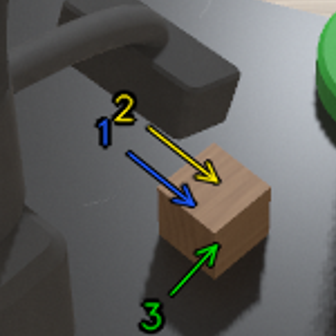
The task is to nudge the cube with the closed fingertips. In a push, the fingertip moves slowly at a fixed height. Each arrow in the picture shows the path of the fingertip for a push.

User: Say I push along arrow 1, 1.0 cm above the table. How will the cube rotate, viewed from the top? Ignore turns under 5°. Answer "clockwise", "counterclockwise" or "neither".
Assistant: neither
